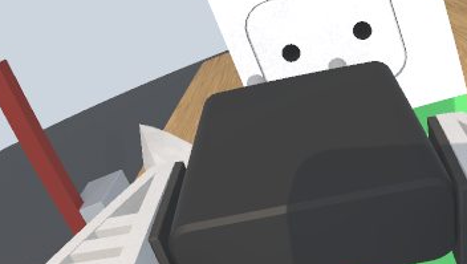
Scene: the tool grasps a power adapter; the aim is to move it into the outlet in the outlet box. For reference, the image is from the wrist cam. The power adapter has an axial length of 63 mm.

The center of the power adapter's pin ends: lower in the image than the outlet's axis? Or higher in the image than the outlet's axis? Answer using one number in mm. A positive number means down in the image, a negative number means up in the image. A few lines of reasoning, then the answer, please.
Tip at (296, 74), outlet at (326, 41)
Gap along the axis ≈ 14.9 mm
Pushed straight in, it lands at (301, 57)
Its miss has a component of 16.0 px down in the image
Scale that way ≈ 3.76 px/mm
Offset = 16.0 / 3.76 = 4.3 mm
Answer: 4.3
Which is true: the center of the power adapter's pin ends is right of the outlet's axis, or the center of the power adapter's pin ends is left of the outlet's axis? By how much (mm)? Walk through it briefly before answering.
Tip at (296, 74), outlet at (326, 41)
Gap along the axis ≈ 14.9 mm
Pushed straight in, it lands at (301, 57)
Its miss has a component of 25.2 px left
Scale that way ≈ 3.94 px/mm
Offset = 25.2 / 3.94 = 6.4 mm
Answer: 6.4 mm left
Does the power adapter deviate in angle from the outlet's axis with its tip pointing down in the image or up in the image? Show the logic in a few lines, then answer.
Tip at (296, 74)
50 mm back along its center line: (309, 191)
If it were straight, that would be at (270, 175)
The difference has a component of 16.1 px down in the image
At about 5.93 px/mm, that's 16.1 / 5.93 = 2.7 mm
Its rear end leans asin(2.7 / 50) = 3° that way, so its tip points up in the image
Answer: Up
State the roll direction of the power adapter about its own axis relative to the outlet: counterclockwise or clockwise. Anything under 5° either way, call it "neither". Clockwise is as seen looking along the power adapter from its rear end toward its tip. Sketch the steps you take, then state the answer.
Across its tip, its midline runs from (247, 84) to (346, 64)
Matched to the outlet, that would run from (249, 90) to (344, 57)
So it's rolled about 8° clockwise
Answer: Clockwise
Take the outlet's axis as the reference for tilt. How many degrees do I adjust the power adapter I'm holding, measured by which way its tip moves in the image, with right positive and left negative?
7°
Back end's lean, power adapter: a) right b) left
a
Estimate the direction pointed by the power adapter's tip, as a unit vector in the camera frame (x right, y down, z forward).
[-0.04, -0.57, 0.82]
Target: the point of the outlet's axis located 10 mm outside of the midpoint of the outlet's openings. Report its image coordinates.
(325, 51)
